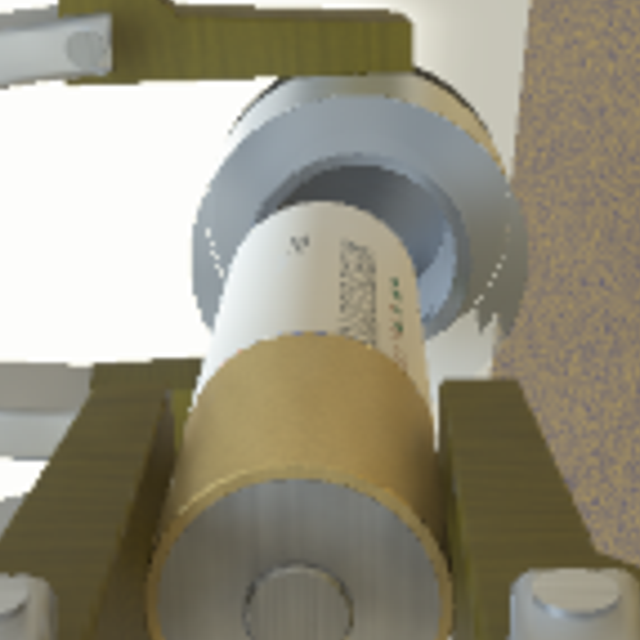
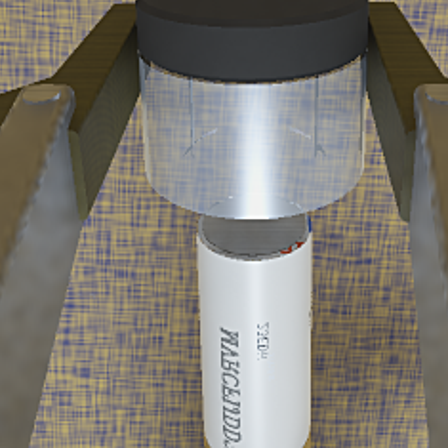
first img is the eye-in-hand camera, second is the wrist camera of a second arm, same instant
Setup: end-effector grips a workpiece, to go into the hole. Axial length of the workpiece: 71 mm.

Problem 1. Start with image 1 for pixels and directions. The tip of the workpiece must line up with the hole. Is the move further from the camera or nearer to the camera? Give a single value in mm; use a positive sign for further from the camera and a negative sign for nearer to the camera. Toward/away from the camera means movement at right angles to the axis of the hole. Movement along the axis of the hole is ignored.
0
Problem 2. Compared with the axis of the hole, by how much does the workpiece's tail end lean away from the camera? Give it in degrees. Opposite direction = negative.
0.0
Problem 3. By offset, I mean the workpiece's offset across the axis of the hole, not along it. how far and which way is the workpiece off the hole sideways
4 mm left
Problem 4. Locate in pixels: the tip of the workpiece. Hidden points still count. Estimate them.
(322, 292)
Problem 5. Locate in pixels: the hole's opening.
(358, 263)
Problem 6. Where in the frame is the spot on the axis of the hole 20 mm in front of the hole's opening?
(358, 317)
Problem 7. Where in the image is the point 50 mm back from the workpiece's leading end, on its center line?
(308, 482)
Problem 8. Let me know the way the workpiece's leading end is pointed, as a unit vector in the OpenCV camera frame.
[0.02, -0.31, 0.95]
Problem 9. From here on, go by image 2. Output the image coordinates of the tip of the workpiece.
(254, 222)
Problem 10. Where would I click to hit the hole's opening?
(254, 157)
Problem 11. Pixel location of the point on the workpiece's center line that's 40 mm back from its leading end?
(256, 404)
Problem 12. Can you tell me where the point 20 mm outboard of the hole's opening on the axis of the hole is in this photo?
(256, 253)
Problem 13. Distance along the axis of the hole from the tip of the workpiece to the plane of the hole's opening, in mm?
11 mm
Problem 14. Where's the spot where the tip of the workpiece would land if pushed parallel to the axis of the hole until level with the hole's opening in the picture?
(253, 168)
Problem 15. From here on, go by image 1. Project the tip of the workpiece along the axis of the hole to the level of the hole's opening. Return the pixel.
(324, 265)
